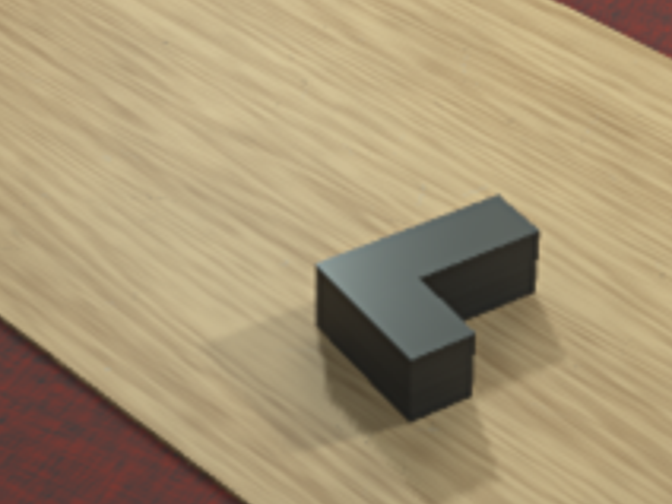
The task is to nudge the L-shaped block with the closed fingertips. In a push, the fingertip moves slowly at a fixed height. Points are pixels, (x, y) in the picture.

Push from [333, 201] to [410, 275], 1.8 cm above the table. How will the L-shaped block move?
It slides along with almost no turn.
